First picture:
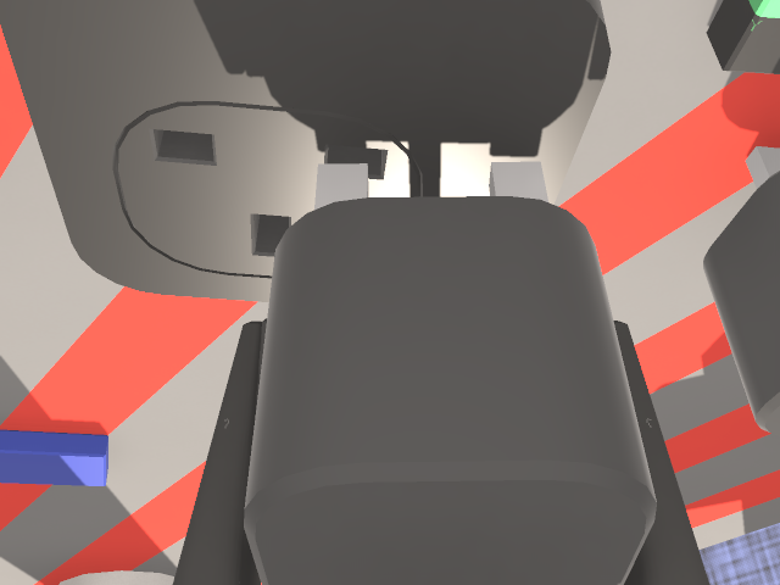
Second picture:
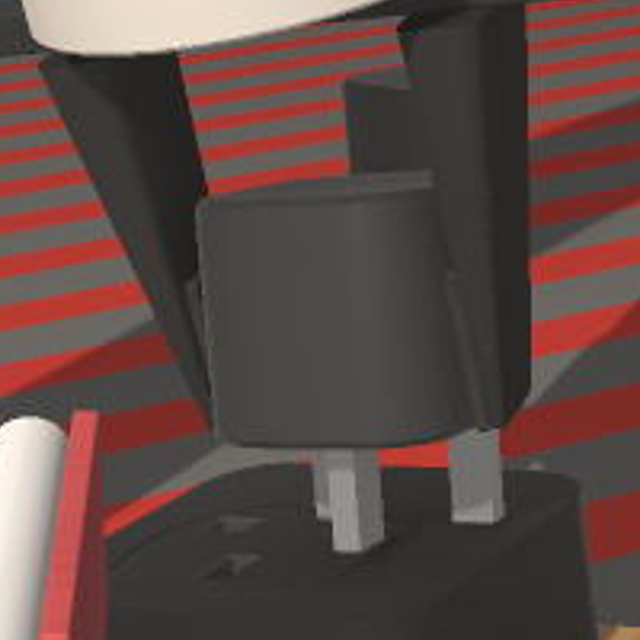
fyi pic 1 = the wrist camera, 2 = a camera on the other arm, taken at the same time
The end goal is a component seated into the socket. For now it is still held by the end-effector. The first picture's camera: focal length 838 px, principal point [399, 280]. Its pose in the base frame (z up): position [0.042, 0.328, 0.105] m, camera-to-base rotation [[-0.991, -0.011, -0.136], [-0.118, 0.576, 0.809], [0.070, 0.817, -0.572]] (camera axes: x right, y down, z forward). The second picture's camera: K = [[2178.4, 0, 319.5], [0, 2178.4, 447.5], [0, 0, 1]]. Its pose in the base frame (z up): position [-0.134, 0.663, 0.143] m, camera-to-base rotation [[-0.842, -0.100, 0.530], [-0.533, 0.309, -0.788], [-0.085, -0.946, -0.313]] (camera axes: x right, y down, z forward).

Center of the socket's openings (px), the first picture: [270, 203]
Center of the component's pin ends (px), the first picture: [427, 225]
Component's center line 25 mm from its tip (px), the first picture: [435, 373]
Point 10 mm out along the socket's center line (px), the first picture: [263, 260]
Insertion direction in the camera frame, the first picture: [0.01, -0.81, 0.58]
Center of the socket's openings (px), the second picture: [255, 549]
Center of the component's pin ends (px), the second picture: [382, 534]
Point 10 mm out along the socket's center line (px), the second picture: [245, 485]
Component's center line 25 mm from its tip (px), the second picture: [368, 361]
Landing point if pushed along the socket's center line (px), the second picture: [385, 553]
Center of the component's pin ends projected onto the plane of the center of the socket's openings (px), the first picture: [427, 209]
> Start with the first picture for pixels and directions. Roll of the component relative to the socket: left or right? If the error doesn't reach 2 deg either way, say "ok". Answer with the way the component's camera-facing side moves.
Left
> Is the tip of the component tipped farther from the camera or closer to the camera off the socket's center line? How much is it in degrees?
7 deg farther
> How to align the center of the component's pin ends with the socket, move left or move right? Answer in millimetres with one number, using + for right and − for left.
-21.7
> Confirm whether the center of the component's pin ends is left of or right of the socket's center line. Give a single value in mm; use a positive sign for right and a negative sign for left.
21.7
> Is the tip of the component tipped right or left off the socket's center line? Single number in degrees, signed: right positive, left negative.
-1
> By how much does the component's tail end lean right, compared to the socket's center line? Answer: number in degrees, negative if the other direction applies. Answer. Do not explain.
1
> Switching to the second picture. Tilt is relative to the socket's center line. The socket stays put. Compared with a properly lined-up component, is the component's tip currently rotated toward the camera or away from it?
The tip is rotated 5° toward the camera.
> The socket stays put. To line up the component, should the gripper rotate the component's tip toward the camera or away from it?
Rotate the tip 5° away from the camera.
